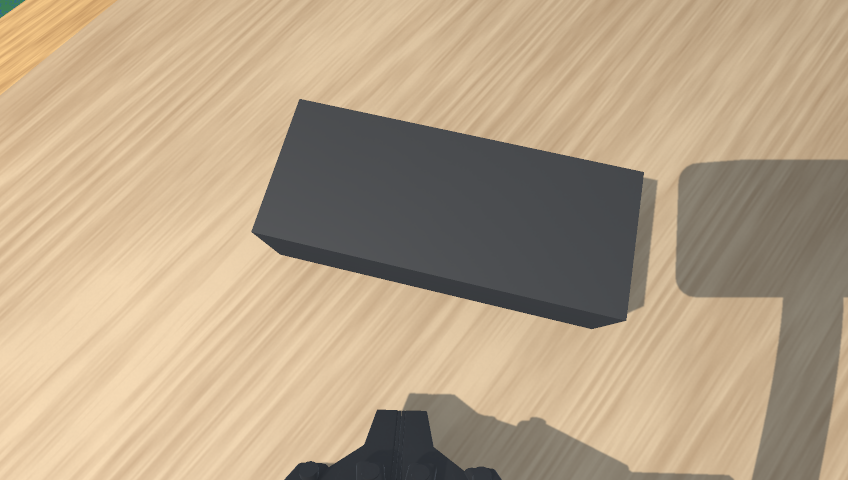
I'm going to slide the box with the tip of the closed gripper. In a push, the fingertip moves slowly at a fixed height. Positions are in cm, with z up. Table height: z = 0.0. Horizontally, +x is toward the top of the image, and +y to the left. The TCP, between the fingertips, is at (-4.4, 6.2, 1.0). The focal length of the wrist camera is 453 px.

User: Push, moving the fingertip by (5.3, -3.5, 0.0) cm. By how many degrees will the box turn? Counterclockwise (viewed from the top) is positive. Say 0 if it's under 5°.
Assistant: 21

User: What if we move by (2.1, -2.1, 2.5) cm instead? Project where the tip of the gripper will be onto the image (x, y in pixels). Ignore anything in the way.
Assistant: (478, 356)

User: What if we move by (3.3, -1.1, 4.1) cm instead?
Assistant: (443, 296)
